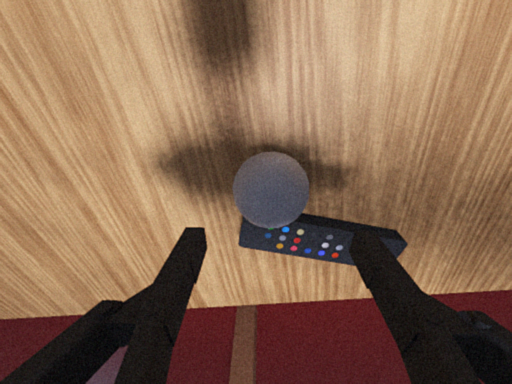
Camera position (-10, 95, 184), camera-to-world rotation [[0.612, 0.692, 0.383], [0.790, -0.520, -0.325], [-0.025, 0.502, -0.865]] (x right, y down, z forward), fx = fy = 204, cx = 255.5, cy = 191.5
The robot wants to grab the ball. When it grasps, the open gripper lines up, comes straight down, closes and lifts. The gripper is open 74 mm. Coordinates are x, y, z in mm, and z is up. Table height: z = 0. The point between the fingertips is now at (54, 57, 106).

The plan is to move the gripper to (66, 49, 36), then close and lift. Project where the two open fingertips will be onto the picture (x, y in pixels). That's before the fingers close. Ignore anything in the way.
(228, 192) and (317, 194)

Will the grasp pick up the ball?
Yes

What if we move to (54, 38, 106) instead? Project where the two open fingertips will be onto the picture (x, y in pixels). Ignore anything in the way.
(181, 253) and (317, 256)

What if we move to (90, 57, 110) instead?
(249, 281) and (382, 285)

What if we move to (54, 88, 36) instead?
(256, 155) and (354, 157)

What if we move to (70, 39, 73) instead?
(214, 230) and (318, 232)
